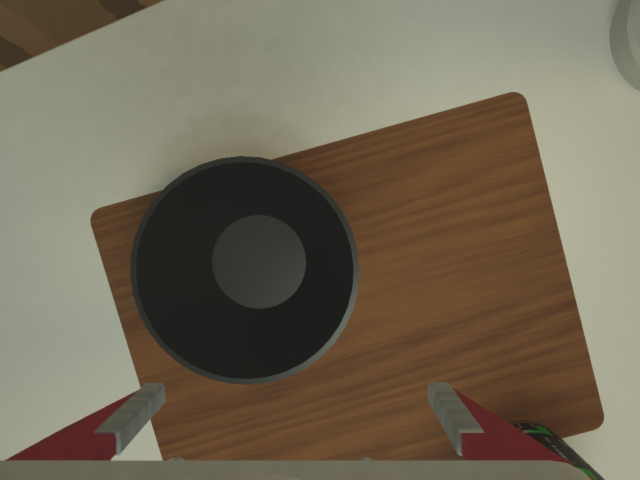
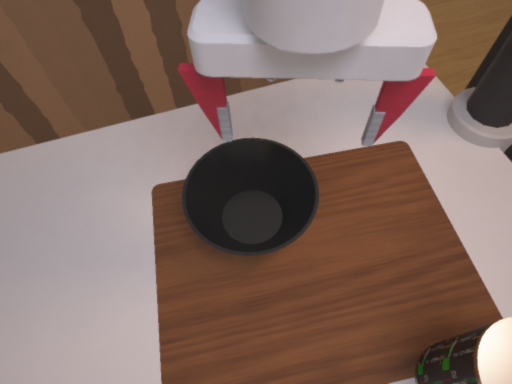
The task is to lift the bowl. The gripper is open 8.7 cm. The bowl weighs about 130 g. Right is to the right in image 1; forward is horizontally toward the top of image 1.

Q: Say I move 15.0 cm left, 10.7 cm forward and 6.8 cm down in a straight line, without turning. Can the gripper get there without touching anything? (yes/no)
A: yes
